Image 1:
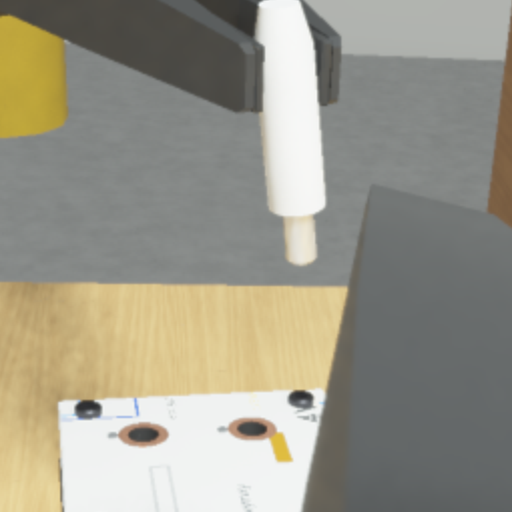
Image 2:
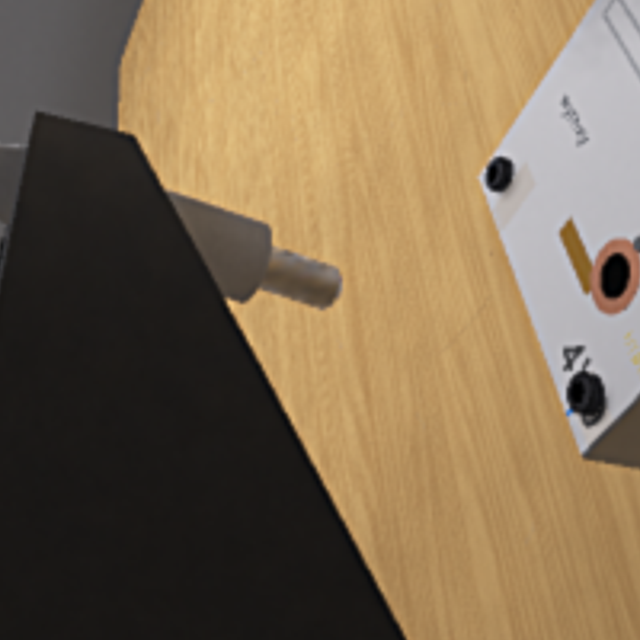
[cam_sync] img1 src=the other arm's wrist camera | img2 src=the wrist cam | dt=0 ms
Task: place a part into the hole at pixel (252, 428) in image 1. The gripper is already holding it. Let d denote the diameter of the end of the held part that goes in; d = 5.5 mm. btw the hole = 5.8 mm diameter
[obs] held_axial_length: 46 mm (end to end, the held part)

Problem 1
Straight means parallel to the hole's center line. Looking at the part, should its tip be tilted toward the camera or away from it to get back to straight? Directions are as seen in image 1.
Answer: toward
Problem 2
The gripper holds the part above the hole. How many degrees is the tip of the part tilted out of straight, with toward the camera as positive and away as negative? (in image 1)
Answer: -3°
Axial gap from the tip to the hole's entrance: 33.1 mm
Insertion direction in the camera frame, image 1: [-0.07, 0.88, 0.47]
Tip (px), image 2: (334, 290)
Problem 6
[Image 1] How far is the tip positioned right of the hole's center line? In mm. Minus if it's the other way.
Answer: 7.9
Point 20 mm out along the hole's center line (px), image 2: (462, 244)
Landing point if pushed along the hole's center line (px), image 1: (294, 419)
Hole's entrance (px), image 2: (615, 276)
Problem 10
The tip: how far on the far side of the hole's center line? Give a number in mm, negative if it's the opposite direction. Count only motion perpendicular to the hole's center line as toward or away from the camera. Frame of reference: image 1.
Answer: 4.5
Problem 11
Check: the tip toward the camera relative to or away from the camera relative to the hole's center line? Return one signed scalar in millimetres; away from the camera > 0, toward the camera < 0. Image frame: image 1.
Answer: 4.5
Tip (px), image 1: (301, 260)
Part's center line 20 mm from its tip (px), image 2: (183, 239)
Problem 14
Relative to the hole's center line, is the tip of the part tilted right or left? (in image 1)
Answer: Right
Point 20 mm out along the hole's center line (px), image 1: (255, 334)
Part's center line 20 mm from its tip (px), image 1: (292, 156)
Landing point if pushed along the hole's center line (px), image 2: (584, 339)
